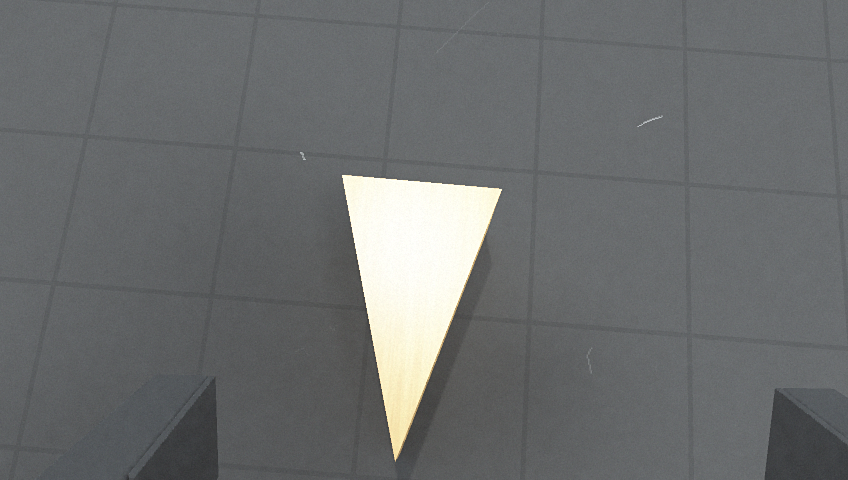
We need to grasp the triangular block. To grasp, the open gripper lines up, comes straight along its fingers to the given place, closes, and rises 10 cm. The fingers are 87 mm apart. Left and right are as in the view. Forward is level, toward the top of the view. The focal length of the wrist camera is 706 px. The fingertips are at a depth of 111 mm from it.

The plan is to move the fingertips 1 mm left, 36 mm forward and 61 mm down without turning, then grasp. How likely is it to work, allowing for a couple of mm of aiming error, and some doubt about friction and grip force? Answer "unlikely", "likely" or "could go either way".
could go either way

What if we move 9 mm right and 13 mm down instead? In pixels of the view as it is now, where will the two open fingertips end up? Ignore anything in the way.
(286, 426) and (780, 437)
